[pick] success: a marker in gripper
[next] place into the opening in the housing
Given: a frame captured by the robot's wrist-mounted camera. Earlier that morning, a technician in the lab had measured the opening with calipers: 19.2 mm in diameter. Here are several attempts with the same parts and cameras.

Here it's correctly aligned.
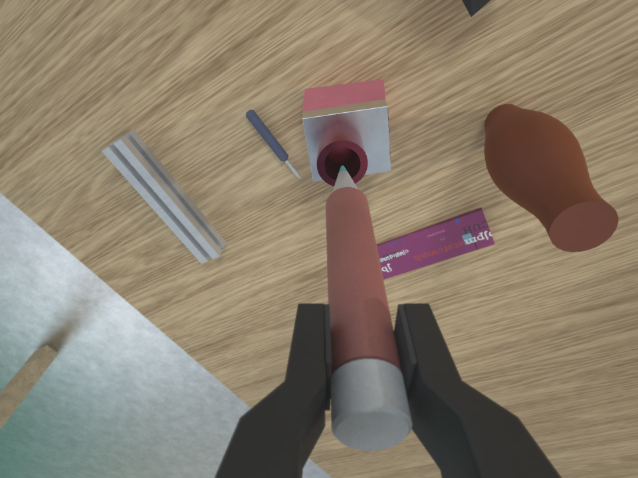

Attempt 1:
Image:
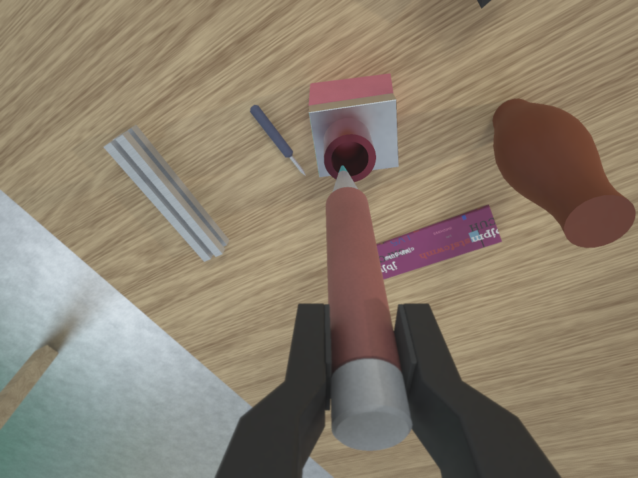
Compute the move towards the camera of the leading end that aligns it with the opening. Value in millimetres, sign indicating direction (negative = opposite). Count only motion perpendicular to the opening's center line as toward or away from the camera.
3.4

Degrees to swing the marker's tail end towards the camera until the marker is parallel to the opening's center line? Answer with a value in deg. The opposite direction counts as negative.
0.0

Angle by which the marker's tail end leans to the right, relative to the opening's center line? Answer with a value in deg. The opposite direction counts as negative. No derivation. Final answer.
0.0

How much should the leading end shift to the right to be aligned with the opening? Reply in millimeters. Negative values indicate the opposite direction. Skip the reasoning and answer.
4.3

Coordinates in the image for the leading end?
(342, 167)

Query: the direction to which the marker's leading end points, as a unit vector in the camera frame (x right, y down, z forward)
[0.00, -0.58, 0.82]

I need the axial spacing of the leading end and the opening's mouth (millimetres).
0.6 mm

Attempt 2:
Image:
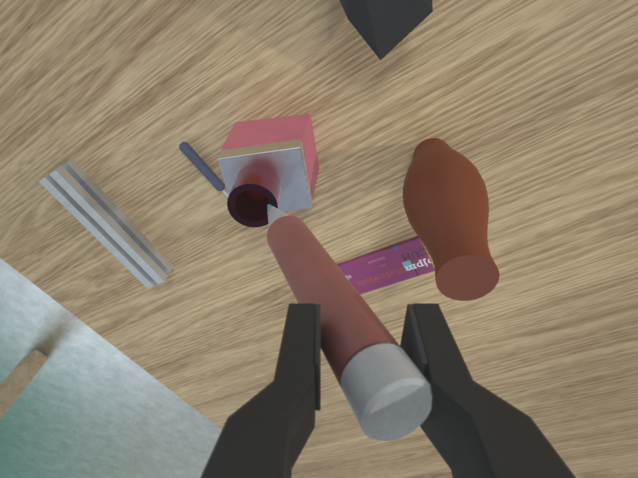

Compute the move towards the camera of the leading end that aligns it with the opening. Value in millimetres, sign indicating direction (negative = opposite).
-3.1

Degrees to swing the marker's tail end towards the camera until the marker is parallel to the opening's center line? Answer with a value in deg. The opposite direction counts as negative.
-14.8

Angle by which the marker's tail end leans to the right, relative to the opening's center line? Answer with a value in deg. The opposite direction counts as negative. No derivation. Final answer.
15.1

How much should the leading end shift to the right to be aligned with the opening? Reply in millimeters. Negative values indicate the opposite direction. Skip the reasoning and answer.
-8.2

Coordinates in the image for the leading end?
(268, 205)

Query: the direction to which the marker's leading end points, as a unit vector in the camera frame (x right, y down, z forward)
[-0.32, -0.40, 0.86]

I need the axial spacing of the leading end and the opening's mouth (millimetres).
0.5 mm
